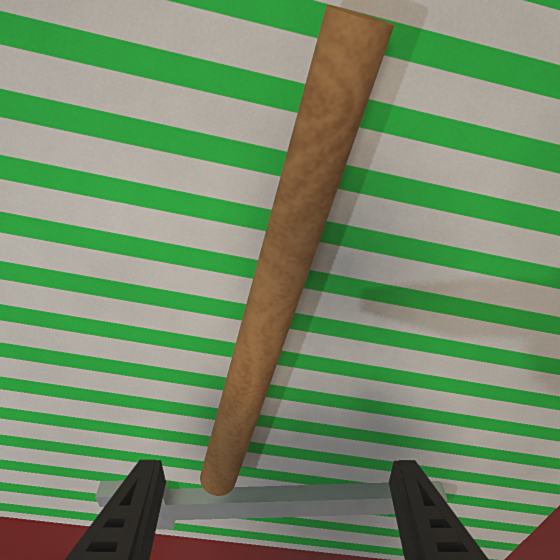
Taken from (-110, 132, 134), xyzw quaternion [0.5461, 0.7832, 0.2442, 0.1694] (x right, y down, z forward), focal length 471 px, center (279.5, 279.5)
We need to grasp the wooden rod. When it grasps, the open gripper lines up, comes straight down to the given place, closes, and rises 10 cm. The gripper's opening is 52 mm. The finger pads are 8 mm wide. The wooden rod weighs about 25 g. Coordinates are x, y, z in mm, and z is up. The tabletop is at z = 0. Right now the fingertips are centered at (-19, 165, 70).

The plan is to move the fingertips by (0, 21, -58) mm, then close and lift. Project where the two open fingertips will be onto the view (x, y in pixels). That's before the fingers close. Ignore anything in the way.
(259, 328) and (412, 328)

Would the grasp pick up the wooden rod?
No

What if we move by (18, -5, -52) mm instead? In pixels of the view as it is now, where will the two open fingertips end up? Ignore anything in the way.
(169, 359) and (323, 359)

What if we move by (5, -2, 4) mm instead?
(146, 496) and (375, 496)
